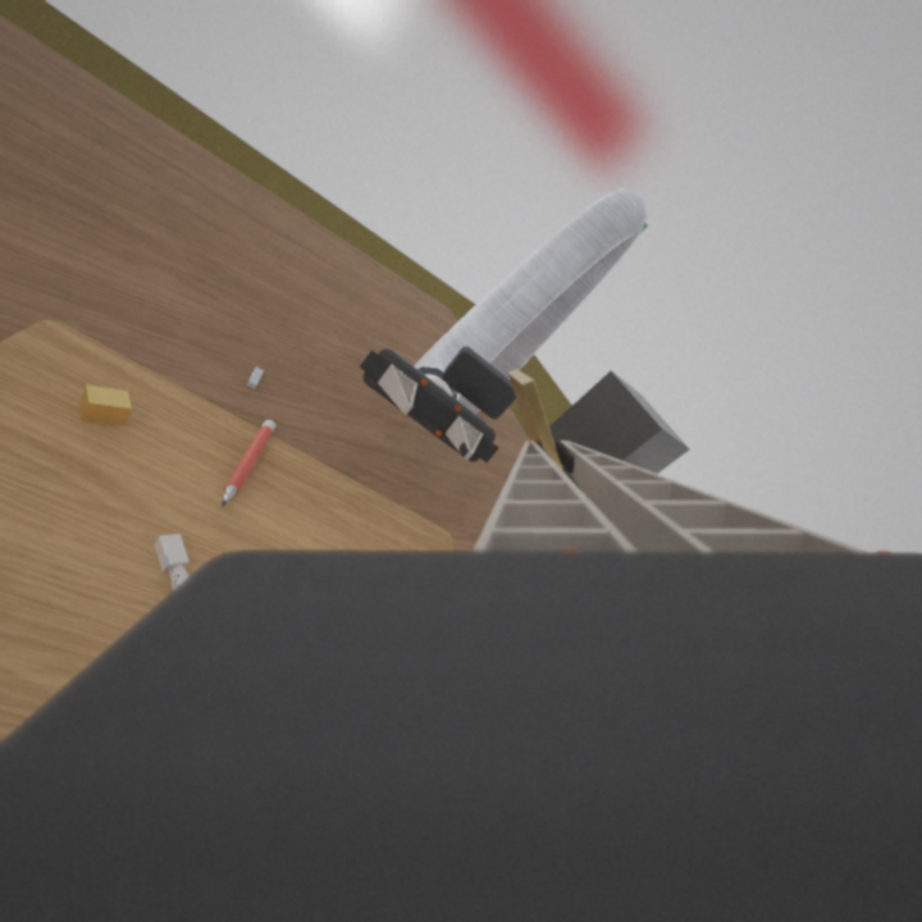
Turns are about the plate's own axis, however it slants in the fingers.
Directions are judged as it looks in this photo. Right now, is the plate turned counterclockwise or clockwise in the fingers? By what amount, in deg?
20° counterclockwise
